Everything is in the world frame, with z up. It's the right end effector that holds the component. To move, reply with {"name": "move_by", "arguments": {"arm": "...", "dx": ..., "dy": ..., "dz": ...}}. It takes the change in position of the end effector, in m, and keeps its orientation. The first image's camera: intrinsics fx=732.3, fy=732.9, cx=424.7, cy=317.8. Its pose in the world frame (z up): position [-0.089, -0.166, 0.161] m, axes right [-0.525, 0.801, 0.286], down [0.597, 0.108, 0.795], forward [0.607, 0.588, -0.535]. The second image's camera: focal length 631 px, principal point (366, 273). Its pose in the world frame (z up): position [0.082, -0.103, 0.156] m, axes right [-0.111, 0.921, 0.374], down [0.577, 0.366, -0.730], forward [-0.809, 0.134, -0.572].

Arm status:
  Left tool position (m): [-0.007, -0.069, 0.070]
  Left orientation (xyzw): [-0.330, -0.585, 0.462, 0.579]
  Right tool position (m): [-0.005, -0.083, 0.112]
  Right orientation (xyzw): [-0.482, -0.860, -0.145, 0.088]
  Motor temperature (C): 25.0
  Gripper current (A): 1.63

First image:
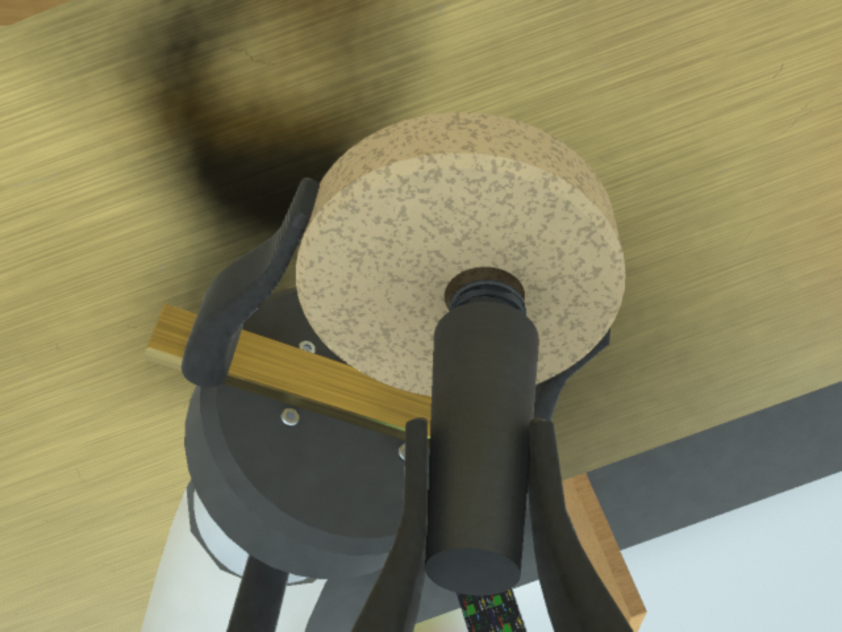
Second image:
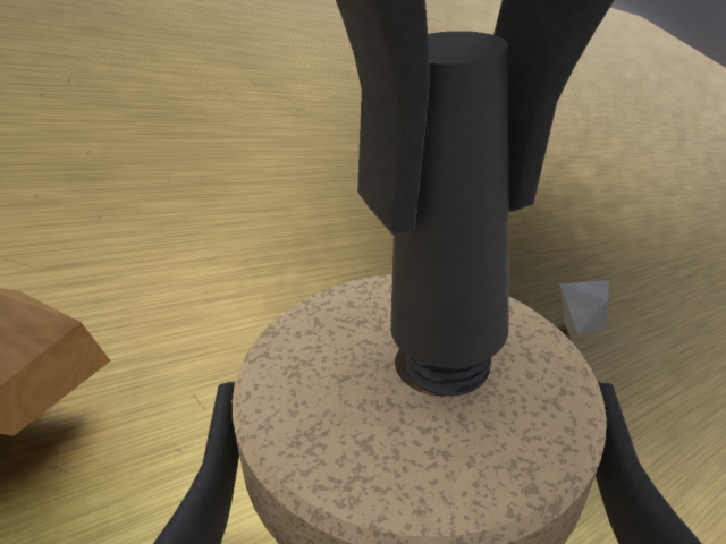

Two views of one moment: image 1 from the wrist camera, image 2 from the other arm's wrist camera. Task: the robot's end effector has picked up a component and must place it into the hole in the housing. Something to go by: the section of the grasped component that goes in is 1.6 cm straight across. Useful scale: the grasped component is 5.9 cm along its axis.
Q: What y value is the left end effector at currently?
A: -0.069 m
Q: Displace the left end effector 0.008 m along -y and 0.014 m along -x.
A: {"name": "move_by", "arguments": {"arm": "left", "dx": -0.014, "dy": -0.008, "dz": 0.000}}
